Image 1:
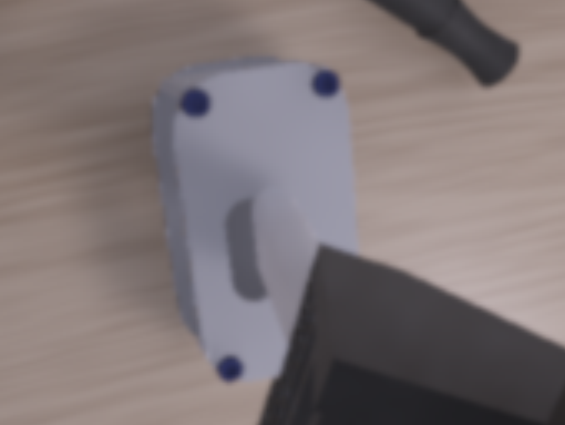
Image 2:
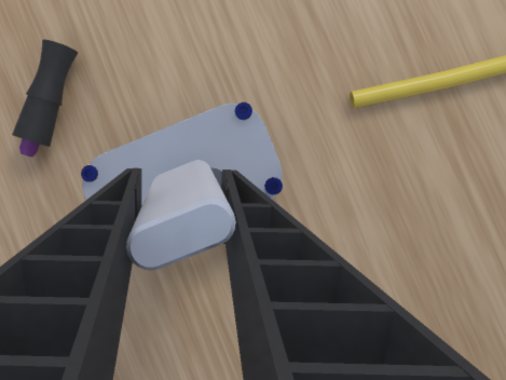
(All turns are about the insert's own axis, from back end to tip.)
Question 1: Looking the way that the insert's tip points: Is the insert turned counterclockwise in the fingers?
yes

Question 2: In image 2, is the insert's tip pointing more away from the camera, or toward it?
away

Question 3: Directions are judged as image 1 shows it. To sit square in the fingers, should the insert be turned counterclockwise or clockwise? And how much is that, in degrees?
23° clockwise
